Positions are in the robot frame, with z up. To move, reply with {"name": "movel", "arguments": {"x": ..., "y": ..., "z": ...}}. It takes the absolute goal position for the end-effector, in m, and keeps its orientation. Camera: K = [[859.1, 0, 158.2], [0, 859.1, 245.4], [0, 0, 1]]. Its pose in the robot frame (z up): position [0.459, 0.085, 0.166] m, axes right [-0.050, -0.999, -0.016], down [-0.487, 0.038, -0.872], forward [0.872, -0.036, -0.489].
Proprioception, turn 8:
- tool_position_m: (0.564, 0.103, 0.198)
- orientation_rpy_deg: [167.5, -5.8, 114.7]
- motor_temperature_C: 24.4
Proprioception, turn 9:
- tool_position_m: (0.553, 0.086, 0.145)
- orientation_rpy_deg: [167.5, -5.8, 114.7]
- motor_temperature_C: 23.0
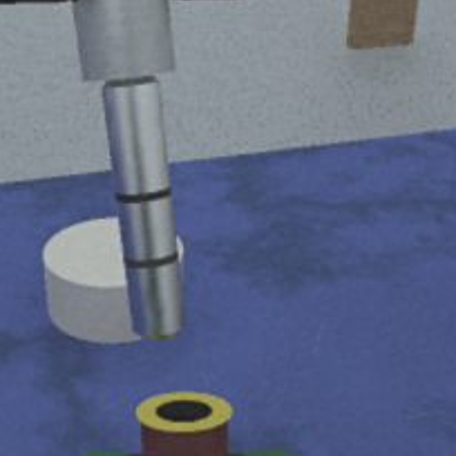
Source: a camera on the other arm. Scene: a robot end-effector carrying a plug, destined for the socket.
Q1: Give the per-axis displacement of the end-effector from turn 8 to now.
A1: (-0.011, -0.017, -0.053)
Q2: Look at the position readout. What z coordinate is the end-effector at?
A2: 0.145 m
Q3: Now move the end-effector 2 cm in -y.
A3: {"name": "movel", "arguments": {"x": 0.553, "y": 0.066, "z": 0.145}}
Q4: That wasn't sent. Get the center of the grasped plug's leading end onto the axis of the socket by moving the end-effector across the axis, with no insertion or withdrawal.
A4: {"name": "movel", "arguments": {"x": 0.553, "y": 0.083, "z": 0.145}}
